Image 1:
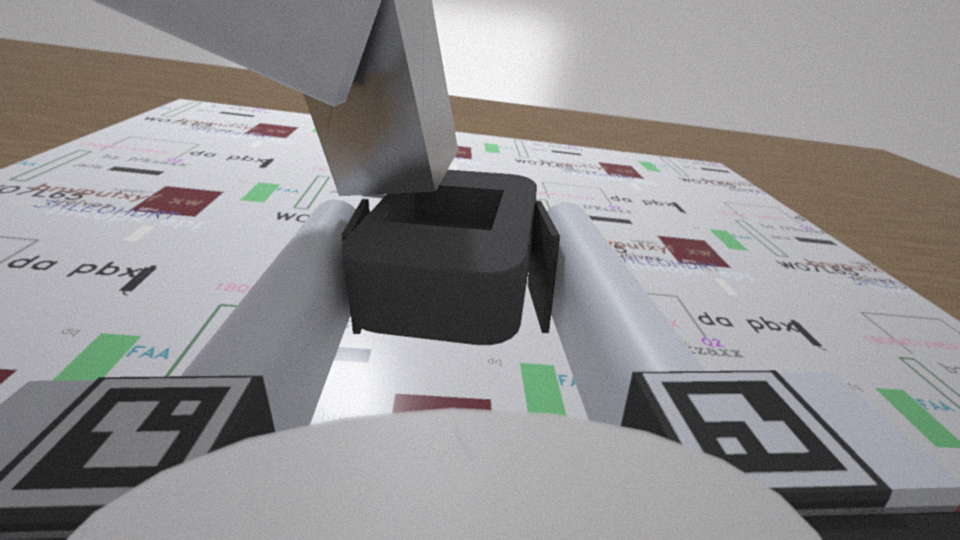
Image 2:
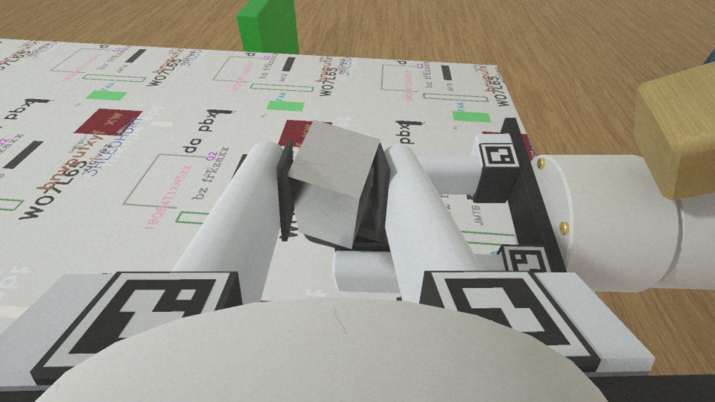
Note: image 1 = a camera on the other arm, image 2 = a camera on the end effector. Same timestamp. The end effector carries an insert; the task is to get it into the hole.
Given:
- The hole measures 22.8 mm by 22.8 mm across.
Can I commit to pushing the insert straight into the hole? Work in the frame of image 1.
No. Swing the insert's back end 10 degrees right and 3 degrees away from the camera, pivoting on its tip. Shift the insert 10 mm right and 9 mm toward the camera. Then slide it straight in.

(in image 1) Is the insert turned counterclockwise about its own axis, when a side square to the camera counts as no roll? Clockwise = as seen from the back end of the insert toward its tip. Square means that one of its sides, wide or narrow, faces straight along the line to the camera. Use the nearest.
No

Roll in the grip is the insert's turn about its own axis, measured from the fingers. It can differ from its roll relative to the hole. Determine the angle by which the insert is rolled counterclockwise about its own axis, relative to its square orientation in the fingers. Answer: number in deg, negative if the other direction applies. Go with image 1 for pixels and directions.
-19
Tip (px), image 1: [402, 171]
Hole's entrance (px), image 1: [448, 204]
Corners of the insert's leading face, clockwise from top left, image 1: [375, 156], [458, 150], [435, 191], [339, 196]
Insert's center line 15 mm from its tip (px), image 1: [385, 107]
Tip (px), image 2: [334, 216]
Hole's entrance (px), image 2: [356, 203]
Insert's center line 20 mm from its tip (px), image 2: [334, 194]
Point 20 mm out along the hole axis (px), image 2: [356, 174]
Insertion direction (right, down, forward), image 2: [-0.01, 0.59, 0.80]
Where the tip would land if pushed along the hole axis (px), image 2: [334, 222]
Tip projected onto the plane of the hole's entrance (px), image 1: [403, 190]
